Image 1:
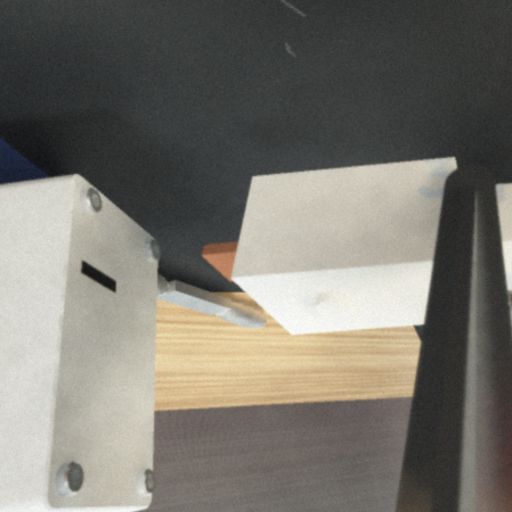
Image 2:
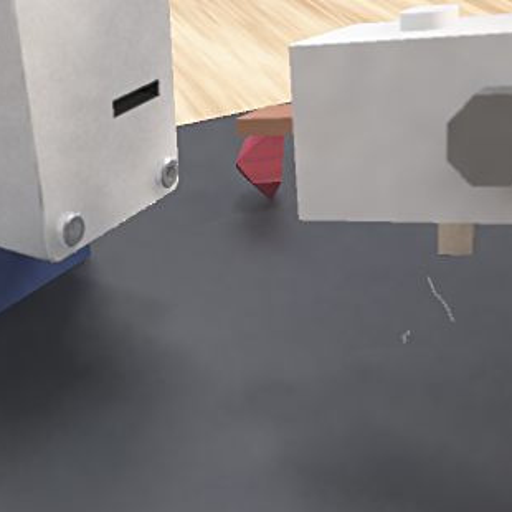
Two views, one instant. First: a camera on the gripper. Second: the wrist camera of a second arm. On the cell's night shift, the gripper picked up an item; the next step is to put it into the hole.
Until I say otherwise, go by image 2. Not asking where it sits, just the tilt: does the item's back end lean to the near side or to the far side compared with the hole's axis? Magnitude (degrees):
4.7 deg to the far side
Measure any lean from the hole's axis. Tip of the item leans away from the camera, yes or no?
No
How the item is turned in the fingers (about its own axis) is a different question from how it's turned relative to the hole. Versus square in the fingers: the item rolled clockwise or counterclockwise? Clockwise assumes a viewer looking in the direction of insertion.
Counterclockwise
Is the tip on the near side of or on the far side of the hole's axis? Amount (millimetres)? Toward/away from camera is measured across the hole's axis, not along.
2 mm to the near side
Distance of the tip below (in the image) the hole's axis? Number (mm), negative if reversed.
0
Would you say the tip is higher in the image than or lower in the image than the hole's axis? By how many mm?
0 mm
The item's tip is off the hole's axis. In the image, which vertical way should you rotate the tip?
Up
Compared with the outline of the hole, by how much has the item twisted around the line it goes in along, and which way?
Clockwise, 7.8°.
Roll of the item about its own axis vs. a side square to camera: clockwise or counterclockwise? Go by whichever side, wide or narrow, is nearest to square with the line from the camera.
Counterclockwise
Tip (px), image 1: (217, 264)
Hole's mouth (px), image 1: (99, 277)
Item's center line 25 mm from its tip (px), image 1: (320, 255)
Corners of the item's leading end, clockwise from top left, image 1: (204, 245), (231, 271), (229, 281), (201, 255)
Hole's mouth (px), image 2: (136, 98)
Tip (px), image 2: (252, 120)
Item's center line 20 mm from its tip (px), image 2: (365, 117)
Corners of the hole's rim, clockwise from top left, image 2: (111, 100), (158, 78), (159, 95), (113, 118)
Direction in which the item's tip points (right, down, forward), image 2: [-0.91, -0.11, 0.41]
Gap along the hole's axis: 25 mm
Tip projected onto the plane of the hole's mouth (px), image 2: (131, 96)
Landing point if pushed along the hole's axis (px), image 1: (103, 282)
